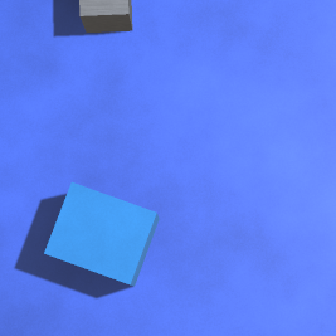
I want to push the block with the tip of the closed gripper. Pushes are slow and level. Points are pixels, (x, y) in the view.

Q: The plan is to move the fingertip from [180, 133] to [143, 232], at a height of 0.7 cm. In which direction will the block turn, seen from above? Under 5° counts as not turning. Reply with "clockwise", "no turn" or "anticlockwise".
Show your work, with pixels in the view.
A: In the view, it goes mostly down.
The center of mass is at [103, 235].
The push's line passes right of the center of mass.
Pushing down, right of the center of mass, turns it clockwise.
Answer: clockwise
